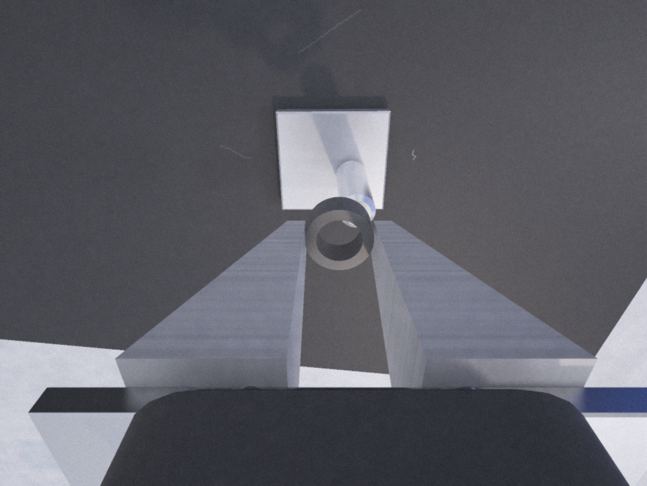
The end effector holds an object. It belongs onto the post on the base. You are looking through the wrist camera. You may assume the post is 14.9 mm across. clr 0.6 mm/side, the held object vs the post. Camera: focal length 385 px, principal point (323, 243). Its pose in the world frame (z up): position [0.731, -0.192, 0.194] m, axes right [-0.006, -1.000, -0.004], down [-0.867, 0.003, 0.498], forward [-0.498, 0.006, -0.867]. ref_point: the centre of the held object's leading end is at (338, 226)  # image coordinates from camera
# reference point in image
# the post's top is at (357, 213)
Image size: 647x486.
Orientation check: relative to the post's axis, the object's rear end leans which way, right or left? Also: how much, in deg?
left, 0.4°
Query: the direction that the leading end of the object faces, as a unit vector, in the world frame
[0.00, -0.01, -1.00]
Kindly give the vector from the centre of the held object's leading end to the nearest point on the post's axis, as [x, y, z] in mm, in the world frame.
[-1.5, -8.0, 0.0]
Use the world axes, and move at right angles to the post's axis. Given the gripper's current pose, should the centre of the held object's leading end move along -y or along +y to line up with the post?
-y
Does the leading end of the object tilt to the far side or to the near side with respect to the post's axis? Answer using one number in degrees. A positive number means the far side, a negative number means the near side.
+0.1
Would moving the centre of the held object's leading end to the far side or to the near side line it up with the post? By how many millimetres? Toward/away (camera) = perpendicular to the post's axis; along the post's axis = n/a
far side, 3 mm
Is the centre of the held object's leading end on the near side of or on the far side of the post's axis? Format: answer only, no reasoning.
near side
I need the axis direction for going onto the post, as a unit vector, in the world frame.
[0.00, 0.00, -1.00]
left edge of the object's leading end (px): (307, 229)
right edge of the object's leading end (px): (370, 222)
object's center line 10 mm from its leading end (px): (339, 239)
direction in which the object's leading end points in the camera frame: [0.01, -0.50, 0.87]
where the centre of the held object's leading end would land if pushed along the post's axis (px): (337, 210)
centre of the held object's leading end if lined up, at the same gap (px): (360, 229)
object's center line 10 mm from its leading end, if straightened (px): (339, 239)
